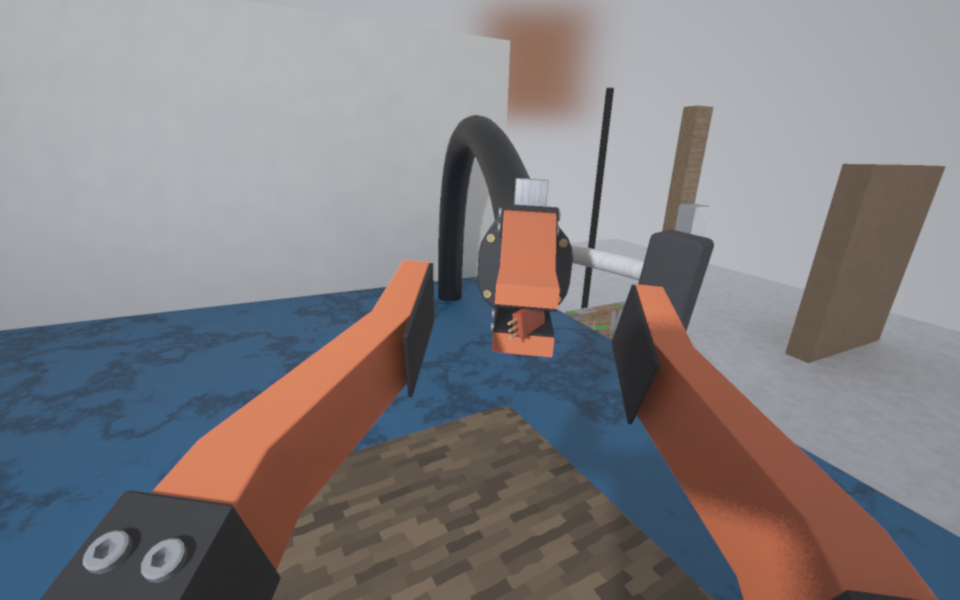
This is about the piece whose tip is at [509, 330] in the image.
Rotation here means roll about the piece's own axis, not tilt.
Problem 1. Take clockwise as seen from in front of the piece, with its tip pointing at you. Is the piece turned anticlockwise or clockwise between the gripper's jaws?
Anticlockwise
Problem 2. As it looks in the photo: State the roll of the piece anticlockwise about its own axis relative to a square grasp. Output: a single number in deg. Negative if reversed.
10
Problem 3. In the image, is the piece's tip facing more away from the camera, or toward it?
Toward
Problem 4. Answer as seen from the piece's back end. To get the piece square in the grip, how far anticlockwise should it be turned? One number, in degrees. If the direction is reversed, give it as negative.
10
